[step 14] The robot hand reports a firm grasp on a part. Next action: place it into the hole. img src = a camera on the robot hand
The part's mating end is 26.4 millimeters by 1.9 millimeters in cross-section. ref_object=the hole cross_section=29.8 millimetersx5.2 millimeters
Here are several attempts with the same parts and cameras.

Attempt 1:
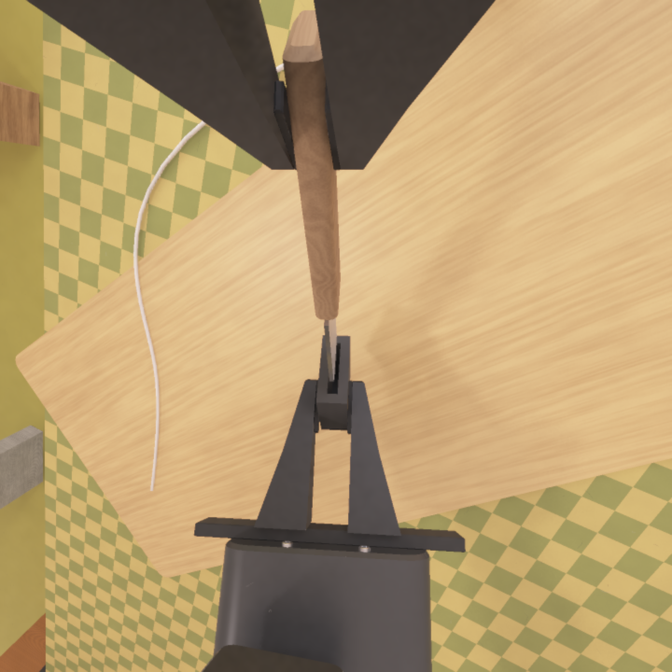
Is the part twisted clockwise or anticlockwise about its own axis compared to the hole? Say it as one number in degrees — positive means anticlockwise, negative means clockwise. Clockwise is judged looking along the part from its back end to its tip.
0
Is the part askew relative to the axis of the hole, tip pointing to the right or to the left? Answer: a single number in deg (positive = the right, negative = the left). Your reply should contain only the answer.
0
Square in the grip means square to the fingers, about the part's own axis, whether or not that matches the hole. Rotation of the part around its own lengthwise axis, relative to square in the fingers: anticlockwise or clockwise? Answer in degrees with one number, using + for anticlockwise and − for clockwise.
0
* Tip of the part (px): [334, 365]
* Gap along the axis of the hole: 1.7 mm

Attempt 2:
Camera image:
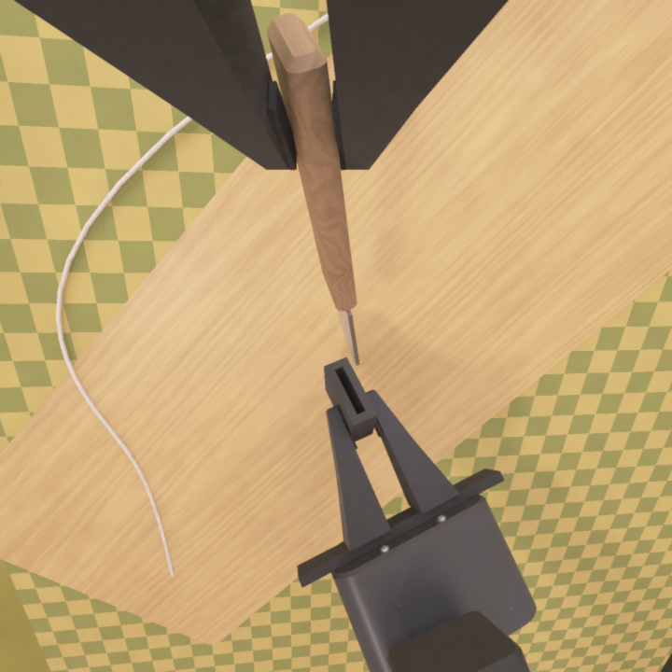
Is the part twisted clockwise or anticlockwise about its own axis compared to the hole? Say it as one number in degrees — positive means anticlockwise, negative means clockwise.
-7
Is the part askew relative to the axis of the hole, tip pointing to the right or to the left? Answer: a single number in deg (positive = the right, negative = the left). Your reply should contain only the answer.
7
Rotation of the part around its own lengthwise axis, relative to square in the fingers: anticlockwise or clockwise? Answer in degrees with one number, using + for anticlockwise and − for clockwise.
20
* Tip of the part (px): [350, 350]
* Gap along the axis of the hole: 28.9 mm

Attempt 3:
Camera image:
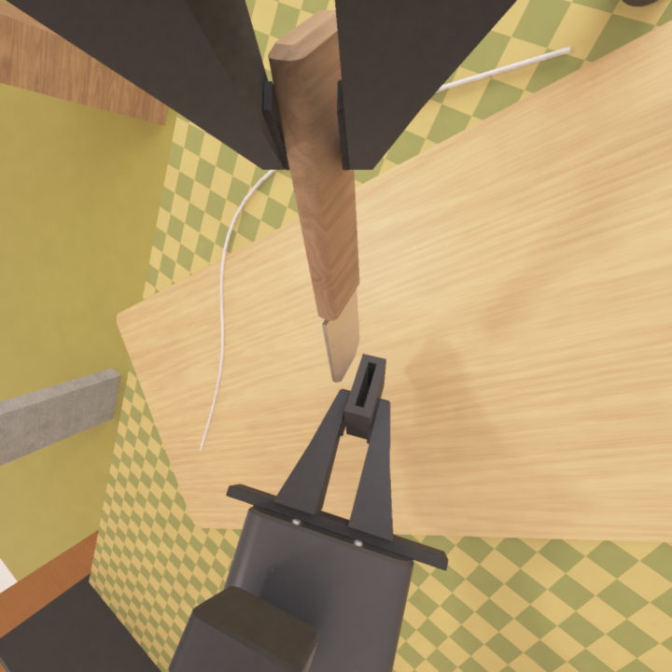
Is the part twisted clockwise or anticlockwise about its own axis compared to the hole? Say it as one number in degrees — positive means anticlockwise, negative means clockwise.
-9
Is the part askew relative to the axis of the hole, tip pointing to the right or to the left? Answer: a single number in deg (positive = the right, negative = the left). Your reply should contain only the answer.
2
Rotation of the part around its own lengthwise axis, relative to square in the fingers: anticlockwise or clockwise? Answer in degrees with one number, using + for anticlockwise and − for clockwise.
-24
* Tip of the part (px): [347, 368]
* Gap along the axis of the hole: 33.4 mm

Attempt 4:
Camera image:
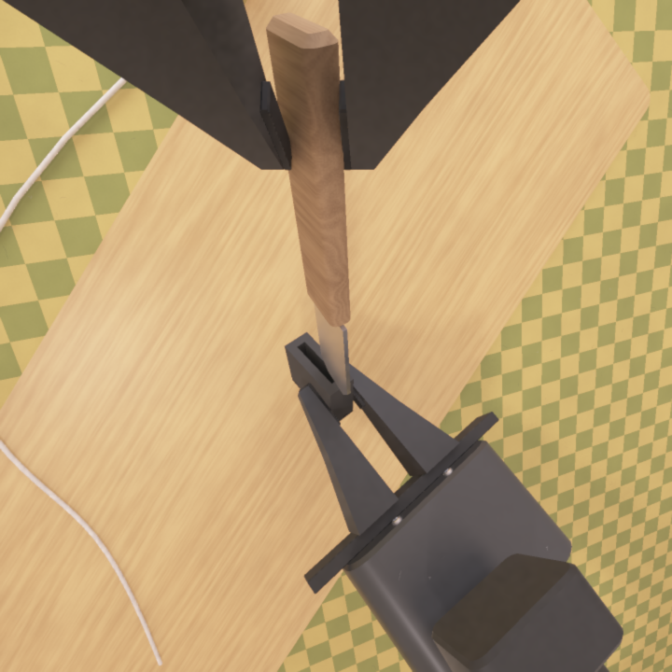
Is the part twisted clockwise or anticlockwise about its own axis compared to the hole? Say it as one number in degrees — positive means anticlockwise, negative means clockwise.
-11
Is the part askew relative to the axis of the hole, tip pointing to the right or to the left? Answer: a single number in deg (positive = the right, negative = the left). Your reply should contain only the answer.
1
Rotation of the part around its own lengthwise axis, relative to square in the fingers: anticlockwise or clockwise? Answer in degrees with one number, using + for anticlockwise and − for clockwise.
31
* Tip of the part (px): [336, 382]
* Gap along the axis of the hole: 3.1 mm

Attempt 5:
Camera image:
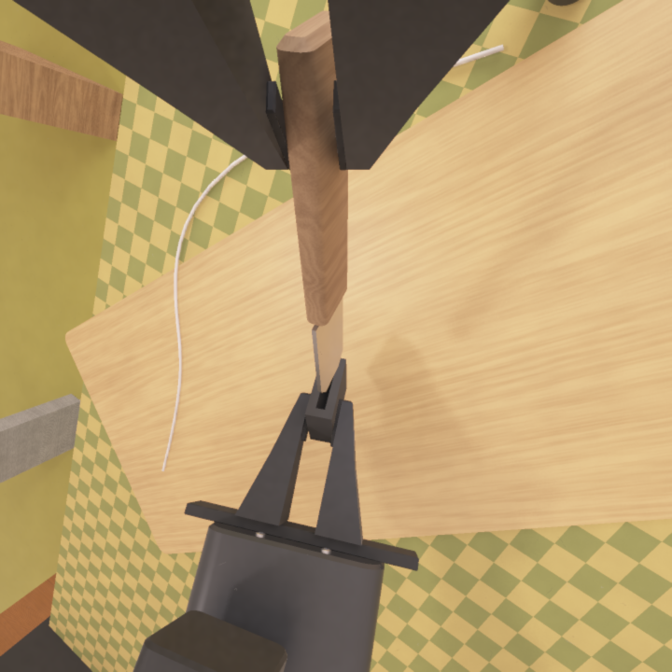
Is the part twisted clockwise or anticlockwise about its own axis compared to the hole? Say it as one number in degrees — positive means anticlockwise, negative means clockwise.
-10
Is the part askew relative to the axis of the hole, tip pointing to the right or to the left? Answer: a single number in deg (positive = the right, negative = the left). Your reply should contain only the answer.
-1
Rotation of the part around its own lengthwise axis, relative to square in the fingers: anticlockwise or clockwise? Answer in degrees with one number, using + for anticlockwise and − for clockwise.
-19
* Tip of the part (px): [331, 378]
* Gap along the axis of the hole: 27.6 mm

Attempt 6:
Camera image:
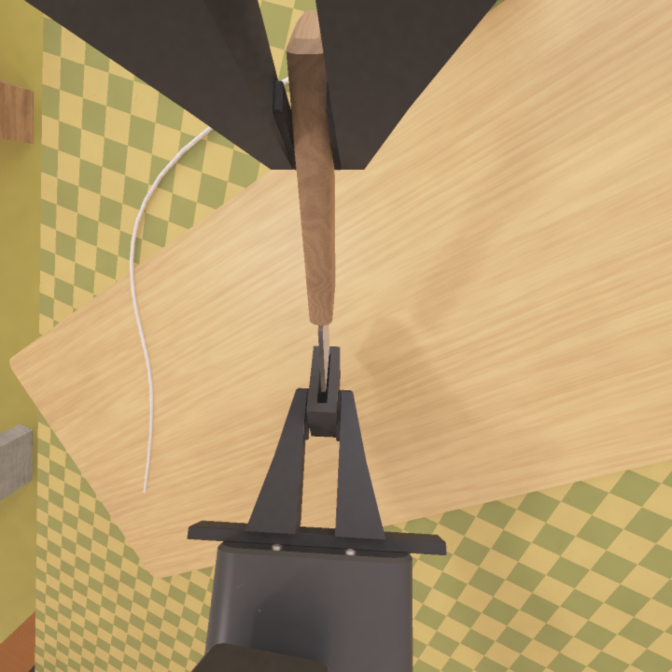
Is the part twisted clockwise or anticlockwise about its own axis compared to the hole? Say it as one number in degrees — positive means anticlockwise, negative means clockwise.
0
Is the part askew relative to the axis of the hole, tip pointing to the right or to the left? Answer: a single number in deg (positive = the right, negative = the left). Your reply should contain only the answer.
-1
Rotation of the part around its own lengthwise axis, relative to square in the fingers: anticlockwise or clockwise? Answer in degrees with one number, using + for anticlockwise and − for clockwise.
0
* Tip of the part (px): [326, 376]
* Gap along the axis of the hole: 12.0 mm

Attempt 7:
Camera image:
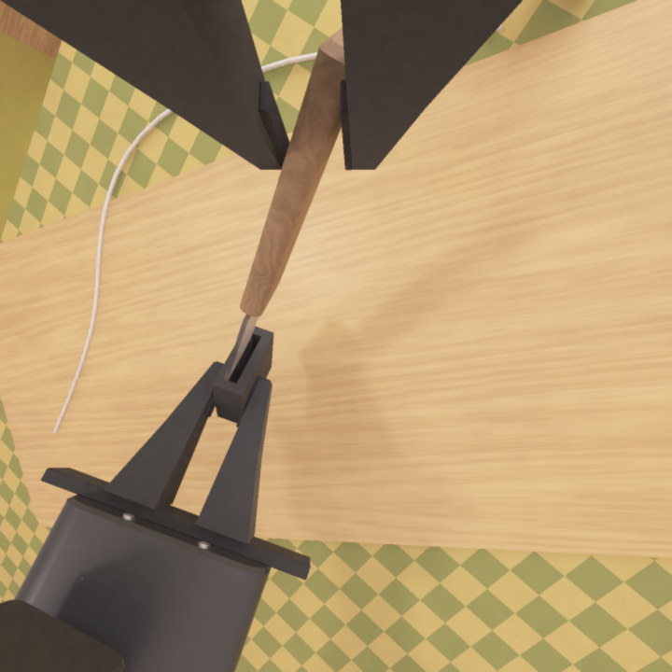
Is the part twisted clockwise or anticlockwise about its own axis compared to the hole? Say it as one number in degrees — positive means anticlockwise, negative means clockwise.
1
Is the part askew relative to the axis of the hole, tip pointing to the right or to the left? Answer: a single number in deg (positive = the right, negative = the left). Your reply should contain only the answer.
-12
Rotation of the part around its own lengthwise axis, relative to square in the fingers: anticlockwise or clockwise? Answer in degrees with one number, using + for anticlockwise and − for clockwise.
-11
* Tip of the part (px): [234, 366]
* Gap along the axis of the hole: 1.3 mm

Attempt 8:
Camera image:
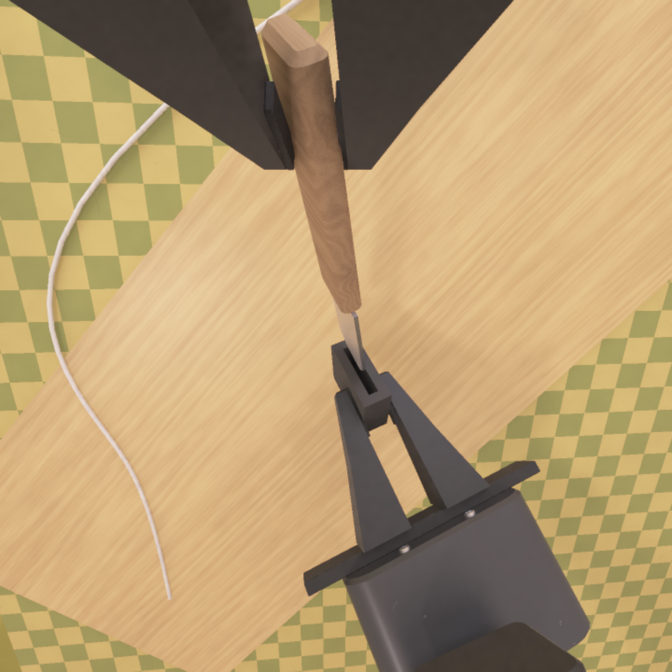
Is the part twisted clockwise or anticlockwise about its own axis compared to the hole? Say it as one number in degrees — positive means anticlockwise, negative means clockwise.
-1
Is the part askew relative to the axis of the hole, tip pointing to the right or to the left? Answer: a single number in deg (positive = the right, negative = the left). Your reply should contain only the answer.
5
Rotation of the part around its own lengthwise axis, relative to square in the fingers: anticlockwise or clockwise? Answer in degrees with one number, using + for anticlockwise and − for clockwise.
27
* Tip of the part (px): [354, 356]
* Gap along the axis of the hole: 3.1 mm
